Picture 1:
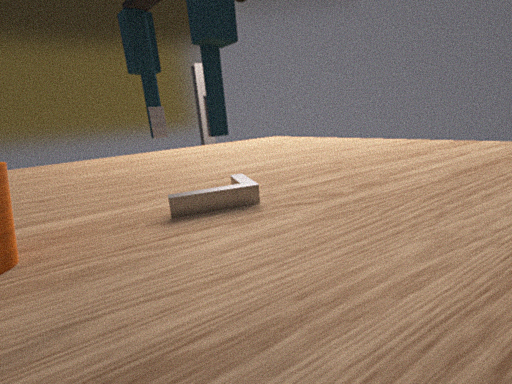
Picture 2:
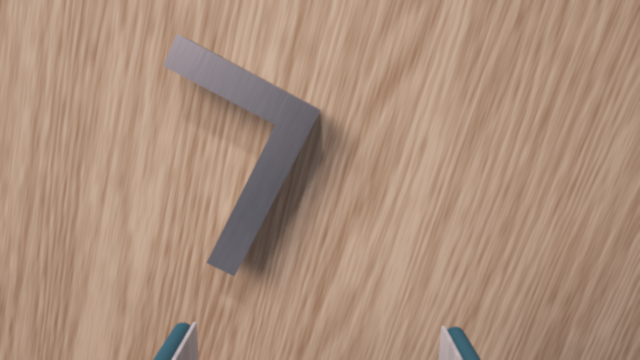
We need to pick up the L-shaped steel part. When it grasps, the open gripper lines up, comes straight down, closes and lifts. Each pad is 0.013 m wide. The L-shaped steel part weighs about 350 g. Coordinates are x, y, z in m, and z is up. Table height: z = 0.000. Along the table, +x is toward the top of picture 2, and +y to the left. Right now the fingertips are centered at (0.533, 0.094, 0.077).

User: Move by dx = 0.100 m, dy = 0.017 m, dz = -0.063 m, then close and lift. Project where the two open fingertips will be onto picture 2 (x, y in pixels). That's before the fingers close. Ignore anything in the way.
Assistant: (189, 55) and (373, 58)

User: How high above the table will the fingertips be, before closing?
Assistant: 0.013 m

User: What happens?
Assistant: A finger hits the L-shaped steel part on the way in.

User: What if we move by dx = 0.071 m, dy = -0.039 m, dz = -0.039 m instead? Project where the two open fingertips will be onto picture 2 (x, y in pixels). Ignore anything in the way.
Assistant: (312, 124) and (518, 127)

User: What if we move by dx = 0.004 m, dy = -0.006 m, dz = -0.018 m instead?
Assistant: (227, 302) and (442, 305)
